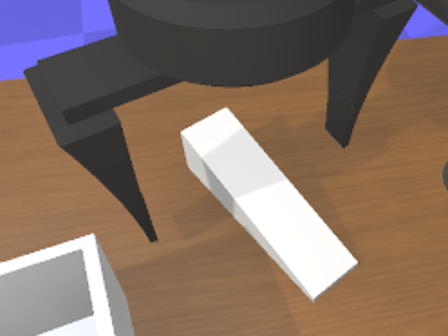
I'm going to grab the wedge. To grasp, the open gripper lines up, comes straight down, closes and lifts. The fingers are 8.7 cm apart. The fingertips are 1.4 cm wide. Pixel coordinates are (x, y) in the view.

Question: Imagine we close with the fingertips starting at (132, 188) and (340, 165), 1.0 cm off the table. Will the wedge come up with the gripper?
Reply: Yes
